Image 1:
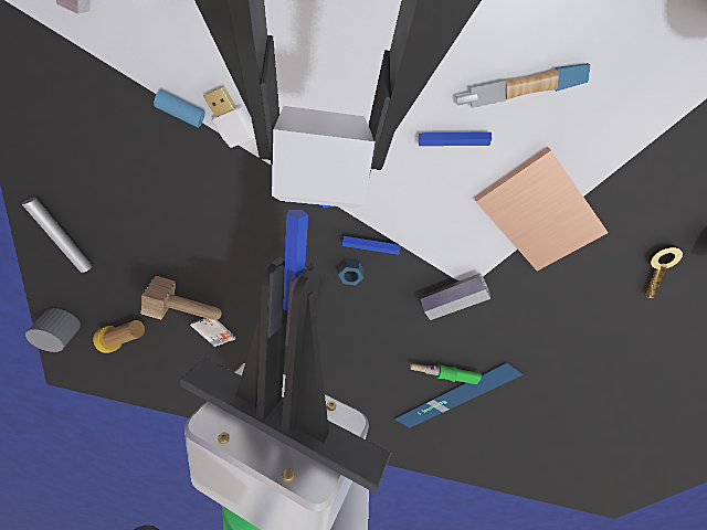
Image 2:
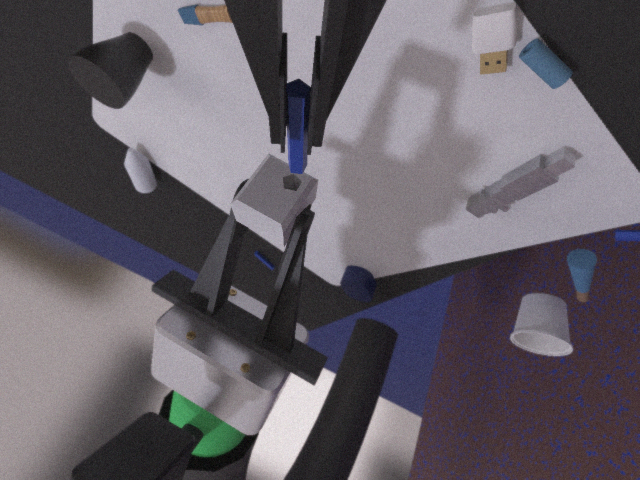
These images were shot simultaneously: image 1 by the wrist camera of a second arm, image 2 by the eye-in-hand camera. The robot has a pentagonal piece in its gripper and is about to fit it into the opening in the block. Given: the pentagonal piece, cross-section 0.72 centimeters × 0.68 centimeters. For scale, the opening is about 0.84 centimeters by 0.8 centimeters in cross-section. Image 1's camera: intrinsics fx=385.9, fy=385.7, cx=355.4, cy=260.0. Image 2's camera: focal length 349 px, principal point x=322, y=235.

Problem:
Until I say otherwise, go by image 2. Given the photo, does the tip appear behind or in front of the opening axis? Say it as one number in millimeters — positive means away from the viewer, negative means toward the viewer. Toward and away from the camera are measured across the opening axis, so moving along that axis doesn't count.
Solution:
-0.4
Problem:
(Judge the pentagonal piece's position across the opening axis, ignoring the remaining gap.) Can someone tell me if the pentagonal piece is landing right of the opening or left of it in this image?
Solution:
It's landing right of it.
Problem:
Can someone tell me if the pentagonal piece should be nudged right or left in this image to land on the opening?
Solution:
It should be nudged left.
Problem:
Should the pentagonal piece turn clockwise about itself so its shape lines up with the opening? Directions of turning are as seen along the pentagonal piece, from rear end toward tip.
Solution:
Yes
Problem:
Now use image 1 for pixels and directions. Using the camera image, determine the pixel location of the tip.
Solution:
x=297, y=213
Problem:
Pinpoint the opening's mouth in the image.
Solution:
x=305, y=178
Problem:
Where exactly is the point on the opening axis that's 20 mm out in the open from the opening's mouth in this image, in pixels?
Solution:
x=301, y=234
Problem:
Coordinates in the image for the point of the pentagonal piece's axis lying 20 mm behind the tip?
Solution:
x=294, y=264
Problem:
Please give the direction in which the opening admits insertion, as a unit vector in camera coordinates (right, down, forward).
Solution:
[0.14, -0.84, -0.53]
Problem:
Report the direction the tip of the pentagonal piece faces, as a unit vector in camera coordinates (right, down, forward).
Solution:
[0.12, -0.85, -0.52]
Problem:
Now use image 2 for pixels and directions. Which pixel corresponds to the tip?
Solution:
x=297, y=166
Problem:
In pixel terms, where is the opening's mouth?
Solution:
x=291, y=182
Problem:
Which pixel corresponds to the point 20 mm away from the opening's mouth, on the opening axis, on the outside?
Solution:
x=292, y=154
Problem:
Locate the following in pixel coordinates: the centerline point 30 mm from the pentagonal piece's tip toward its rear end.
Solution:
x=297, y=111
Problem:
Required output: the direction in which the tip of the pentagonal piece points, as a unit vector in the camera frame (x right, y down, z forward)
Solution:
[-0.07, 0.36, 0.93]
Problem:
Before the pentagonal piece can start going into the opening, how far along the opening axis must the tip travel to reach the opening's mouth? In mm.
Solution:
12.6 mm
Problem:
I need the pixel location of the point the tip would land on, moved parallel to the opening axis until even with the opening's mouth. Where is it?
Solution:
x=296, y=183
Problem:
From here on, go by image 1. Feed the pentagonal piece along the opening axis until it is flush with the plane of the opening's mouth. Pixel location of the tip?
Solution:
x=299, y=177
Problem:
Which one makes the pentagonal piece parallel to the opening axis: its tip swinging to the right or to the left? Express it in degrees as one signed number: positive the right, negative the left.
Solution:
1
